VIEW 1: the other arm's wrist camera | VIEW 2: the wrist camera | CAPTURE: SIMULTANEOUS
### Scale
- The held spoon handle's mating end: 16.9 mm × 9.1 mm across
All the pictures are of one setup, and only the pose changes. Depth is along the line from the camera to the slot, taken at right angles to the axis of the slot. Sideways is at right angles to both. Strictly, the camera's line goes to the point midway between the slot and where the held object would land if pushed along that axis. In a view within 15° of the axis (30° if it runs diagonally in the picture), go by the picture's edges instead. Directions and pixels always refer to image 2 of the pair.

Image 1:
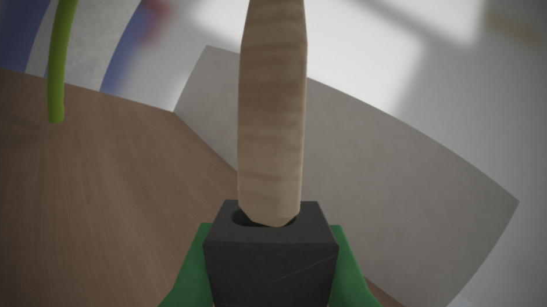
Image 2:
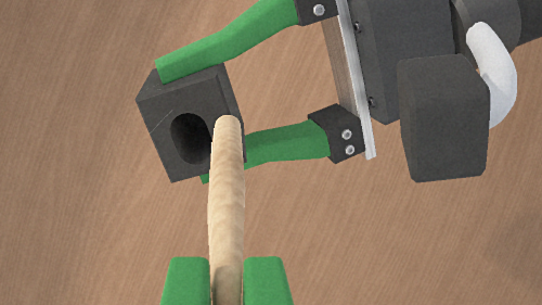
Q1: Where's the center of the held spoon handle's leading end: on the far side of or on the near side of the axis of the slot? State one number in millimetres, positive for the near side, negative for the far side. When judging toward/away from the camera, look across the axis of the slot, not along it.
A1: 7
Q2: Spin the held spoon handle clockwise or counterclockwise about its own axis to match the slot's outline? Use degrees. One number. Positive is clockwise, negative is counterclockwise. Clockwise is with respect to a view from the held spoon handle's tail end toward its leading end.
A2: -26.5
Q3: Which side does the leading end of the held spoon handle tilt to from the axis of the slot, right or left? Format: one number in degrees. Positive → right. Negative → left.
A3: 0.0
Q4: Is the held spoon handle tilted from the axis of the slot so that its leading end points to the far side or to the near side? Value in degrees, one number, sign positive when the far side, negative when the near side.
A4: 0.2
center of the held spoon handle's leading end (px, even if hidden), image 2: (226, 131)
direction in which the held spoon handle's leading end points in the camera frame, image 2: [-0.05, -0.44, 0.90]

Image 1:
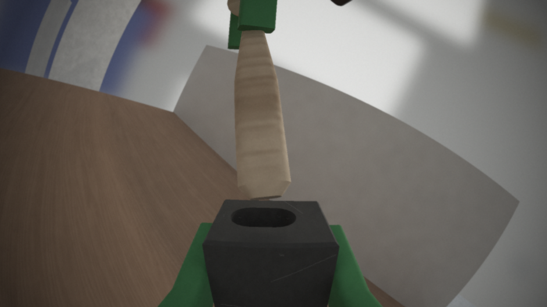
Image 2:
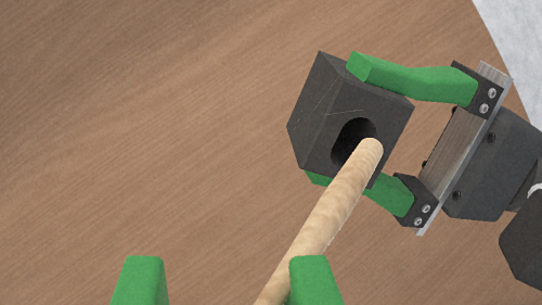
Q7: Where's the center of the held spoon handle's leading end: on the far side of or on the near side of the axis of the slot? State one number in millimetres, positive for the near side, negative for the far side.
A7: -2
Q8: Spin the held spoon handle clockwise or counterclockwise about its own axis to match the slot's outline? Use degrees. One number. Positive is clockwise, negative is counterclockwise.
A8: -1.2
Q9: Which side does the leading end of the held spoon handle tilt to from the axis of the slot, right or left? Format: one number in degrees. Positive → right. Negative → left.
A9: 23.0
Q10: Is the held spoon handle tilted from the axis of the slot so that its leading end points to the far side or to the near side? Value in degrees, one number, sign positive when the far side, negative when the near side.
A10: 21.8
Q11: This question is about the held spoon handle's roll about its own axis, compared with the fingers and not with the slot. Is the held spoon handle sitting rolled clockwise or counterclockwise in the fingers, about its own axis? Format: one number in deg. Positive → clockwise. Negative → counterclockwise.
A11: 20.8
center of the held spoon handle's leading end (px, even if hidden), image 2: (367, 154)
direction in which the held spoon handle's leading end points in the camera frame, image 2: [0.47, -0.33, 0.82]

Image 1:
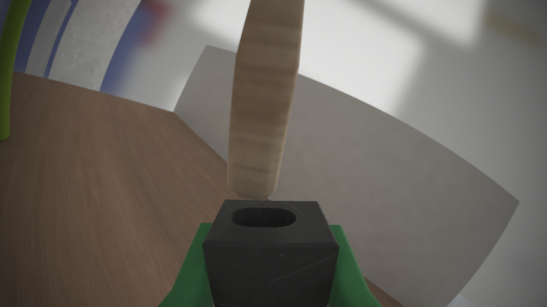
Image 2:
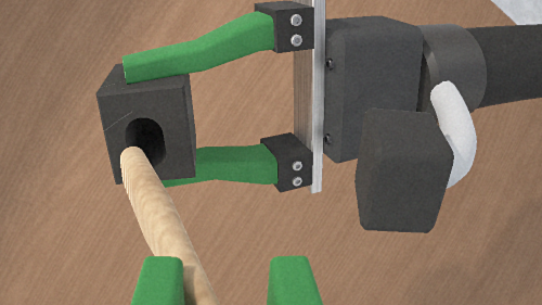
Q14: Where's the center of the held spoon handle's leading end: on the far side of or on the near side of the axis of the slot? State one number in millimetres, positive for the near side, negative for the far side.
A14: -6
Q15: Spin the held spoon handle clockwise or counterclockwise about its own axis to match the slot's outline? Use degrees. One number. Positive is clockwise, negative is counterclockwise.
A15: -4.5
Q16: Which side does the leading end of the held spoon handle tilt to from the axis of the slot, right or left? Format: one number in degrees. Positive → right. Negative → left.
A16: -14.2
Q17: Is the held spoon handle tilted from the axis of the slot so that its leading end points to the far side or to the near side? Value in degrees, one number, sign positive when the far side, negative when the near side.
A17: 13.8
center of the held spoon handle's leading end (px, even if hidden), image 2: (132, 165)
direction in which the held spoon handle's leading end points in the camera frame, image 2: [-0.42, -0.28, 0.86]

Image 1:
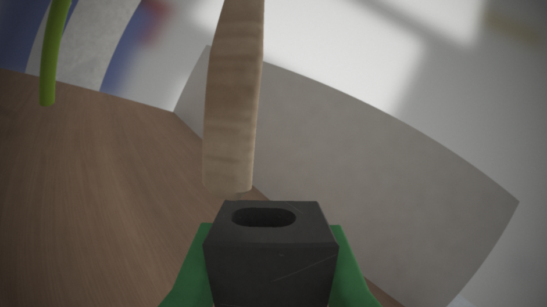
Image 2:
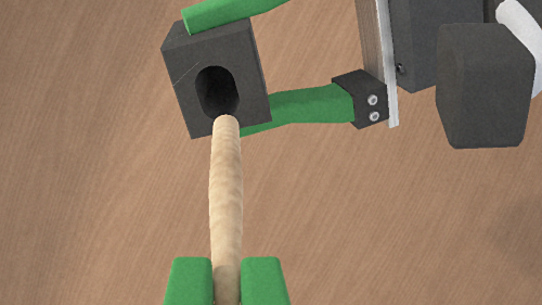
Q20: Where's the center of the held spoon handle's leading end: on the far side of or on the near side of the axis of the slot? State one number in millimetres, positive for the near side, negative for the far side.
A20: -12
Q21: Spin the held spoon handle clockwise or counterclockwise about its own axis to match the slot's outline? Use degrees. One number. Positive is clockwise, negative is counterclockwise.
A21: -15.1
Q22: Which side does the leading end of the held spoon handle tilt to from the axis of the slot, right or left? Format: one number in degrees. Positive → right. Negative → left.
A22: -0.5
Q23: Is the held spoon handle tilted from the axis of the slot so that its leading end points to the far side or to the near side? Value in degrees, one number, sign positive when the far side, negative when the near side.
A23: 4.3
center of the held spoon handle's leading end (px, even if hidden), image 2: (226, 131)
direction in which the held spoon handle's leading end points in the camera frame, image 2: [-0.05, -0.44, 0.90]

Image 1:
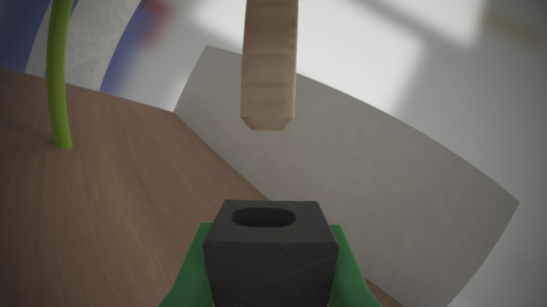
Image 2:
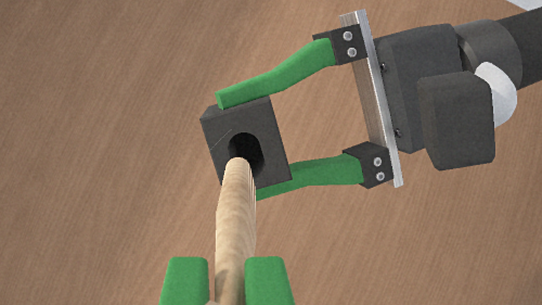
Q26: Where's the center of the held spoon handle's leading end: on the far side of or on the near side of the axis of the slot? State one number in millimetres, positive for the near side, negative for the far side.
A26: 0
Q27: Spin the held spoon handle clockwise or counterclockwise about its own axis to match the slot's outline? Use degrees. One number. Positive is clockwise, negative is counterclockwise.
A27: -2.7
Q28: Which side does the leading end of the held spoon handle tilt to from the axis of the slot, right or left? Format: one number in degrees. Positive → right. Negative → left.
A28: 0.0
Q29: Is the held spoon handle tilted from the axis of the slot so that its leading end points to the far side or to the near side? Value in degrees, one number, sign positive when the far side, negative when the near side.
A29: 0.0
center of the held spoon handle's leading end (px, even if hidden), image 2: (240, 175)
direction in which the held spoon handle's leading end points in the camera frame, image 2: [0.00, -0.22, 0.97]
